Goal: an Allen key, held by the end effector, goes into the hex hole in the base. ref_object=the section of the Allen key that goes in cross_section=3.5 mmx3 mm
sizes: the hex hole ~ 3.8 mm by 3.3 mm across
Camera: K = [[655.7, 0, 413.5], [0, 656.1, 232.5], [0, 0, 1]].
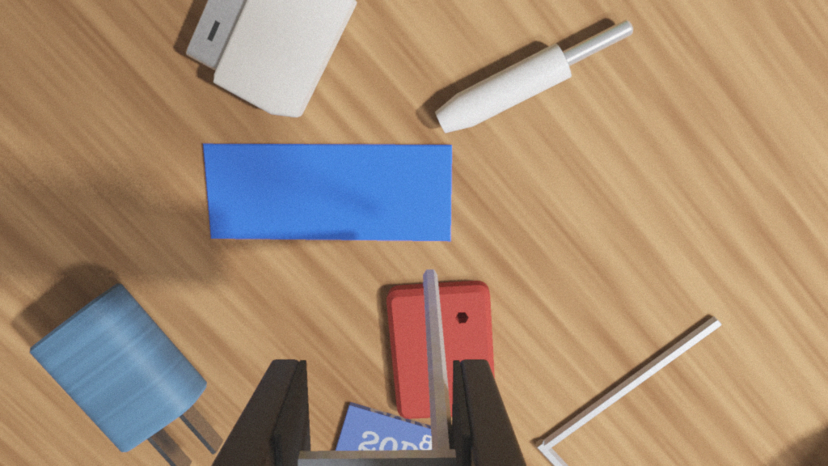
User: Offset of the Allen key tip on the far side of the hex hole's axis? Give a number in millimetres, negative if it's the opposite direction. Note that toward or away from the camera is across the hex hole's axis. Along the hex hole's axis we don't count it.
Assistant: -20.1
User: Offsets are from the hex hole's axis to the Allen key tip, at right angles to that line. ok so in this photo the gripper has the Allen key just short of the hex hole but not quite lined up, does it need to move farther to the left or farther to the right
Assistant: farther to the right
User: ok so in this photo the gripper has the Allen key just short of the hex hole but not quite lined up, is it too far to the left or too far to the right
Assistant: too far to the left
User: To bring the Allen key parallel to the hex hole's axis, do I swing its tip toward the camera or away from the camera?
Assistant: away
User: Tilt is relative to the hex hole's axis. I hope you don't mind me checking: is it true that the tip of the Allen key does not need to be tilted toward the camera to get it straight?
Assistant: Yes
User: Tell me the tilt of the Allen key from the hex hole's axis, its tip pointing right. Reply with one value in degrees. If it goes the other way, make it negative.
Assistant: -3
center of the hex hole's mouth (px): (462, 317)
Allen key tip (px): (430, 274)
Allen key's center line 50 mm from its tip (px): (440, 408)
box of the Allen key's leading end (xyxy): [423, 268, 436, 280]
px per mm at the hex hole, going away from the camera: 3.4
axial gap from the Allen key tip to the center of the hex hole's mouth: 22.1 mm
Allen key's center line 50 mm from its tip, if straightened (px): (422, 370)
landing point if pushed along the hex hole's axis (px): (432, 248)
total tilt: 9°
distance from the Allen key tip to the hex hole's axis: 21.7 mm
